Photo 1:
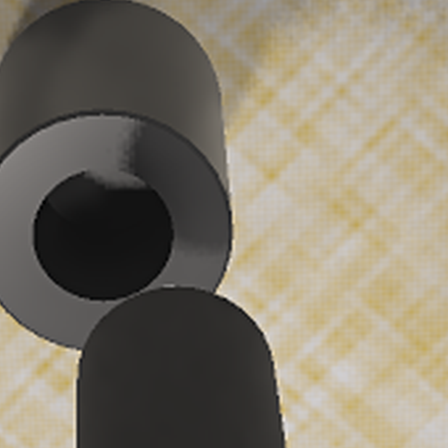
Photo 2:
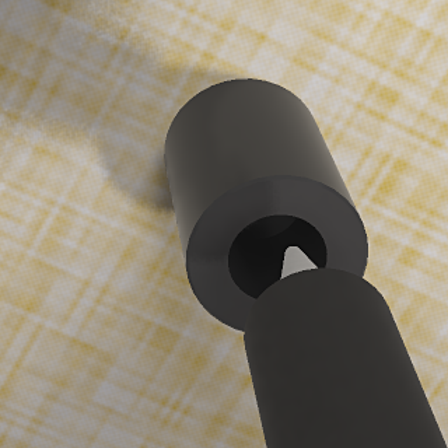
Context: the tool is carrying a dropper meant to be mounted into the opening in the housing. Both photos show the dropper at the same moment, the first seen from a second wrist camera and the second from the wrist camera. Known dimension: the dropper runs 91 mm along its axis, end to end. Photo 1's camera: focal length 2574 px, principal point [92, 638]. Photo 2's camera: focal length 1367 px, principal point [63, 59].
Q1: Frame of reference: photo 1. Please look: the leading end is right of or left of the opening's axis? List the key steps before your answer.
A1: Leading end at [170, 294], opening at [103, 235]
Gap along the axis ≈ 9.4 mm
Pushed straight in, it lands at [168, 252]
Its miss has a component of 65.5 px right
Scale that way ≈ 11.07 px/mm
Offset = 65.5 / 11.07 = 5.9 mm
So: Right
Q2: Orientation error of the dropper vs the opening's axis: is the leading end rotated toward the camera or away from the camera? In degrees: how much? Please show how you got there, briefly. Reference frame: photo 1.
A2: If it were straight, the dropper would be seen about 24° from end-on
It's seen about 23° from end-on
Its rear end leans 24 - 23 = 1° toward the camera, so its leading end points away from the camera
So: Away, 1 degree
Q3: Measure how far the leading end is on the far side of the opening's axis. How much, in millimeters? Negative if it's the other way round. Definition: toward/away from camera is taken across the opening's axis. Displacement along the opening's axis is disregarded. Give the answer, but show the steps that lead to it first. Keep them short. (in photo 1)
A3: Photo 1: leading end at [170, 294], opening at [103, 235]
Photo 2: leading end at [293, 253], opening at [277, 258]
Let g be the gap along the axis, d the offset away from photo 1's camera, and s the offset to the right in photo 1
s ≈ 5.9 mm
In photo 1 it looks 4.9 mm out along the axis: 0.38 g + 0.92 d - 0.03 s = 4.9
In photo 2 it looks -0.1 mm out along the axis: 0.52 g + 0.05 d - 0.85 s = -0.1
Solving: g = 9.3 mm, d = 1.7 mm
So: 1.7
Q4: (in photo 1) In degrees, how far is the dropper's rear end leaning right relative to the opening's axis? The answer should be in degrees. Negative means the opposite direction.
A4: 1
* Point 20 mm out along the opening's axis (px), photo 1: [101, 328]
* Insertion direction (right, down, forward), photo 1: [0.01, -0.52, 0.85]
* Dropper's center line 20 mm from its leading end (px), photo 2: [321, 345]
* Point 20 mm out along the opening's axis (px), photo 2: [306, 346]
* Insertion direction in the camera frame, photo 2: [-0.02, -0.36, 0.93]
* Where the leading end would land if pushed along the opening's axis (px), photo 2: [280, 216]
